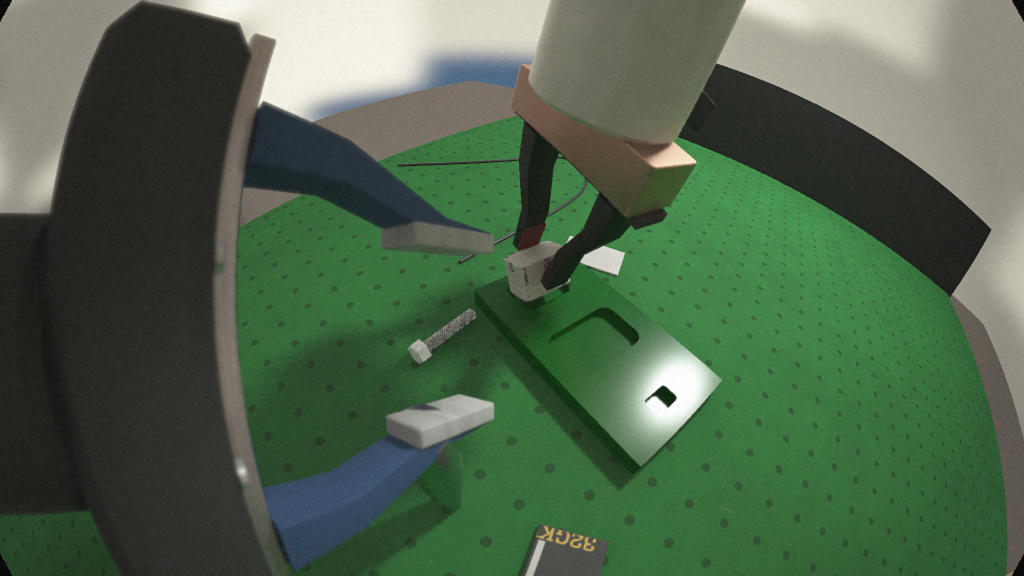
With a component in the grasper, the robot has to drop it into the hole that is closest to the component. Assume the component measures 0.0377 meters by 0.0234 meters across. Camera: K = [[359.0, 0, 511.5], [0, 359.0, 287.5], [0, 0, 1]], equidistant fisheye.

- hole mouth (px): (539, 287)
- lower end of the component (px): (540, 285)
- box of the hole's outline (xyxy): [505, 267, 572, 310]
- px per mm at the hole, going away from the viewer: 1.0
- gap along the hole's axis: 7.4 mm
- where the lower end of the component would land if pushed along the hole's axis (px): (539, 293)
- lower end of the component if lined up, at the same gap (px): (540, 279)
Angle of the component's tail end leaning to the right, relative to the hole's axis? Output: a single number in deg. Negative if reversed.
-15
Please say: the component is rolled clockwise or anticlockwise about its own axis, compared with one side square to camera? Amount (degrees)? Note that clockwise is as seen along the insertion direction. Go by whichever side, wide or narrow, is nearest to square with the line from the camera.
anticlockwise, 31°
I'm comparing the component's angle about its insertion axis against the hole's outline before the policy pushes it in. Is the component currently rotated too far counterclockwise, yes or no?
No.
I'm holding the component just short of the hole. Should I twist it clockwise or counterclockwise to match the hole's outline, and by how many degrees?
Counterclockwise, 4 degrees.
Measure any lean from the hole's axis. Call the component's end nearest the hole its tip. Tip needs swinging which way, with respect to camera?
Away from the camera.
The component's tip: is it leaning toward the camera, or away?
toward
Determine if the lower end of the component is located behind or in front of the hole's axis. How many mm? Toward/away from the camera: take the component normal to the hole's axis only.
in front, 6.4 mm
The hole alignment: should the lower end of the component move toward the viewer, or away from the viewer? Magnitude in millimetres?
away, 6.4 mm
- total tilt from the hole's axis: 19°
